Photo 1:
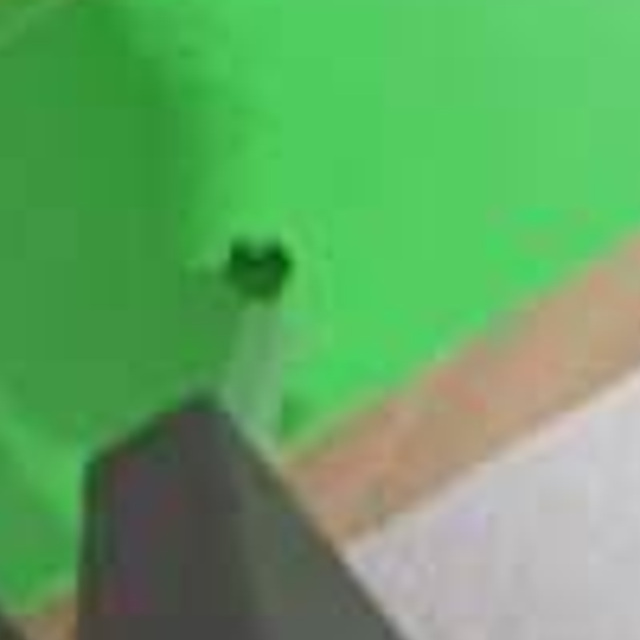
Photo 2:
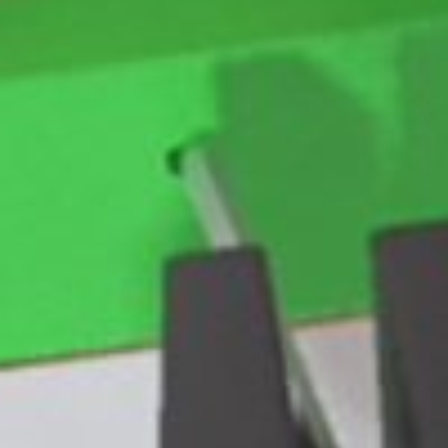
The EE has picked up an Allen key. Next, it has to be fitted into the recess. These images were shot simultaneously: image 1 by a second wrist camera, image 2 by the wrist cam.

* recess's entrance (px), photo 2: (187, 159)
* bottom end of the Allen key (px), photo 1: (267, 328)
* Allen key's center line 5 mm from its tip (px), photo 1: (254, 375)
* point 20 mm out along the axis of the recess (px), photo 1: (251, 442)
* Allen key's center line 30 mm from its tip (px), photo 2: (302, 420)
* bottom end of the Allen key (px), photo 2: (199, 160)
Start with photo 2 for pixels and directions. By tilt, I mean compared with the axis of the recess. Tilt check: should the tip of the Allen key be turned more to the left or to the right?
right
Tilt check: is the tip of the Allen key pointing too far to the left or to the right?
left
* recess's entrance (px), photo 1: (258, 267)
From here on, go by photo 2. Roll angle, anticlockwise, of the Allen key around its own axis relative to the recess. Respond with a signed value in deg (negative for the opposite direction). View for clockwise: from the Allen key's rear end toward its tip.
-0.1
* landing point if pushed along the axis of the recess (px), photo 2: (195, 138)
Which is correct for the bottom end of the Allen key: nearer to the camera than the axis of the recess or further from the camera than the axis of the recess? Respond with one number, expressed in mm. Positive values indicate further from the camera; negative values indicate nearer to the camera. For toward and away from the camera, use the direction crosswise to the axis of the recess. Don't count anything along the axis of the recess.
-1.8
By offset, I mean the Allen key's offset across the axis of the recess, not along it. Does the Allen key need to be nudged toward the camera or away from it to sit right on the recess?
Away from it
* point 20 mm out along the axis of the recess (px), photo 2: (217, 324)
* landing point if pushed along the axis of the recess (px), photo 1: (267, 304)
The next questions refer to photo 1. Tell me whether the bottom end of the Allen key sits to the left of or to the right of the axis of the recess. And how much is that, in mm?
right, 0.5 mm
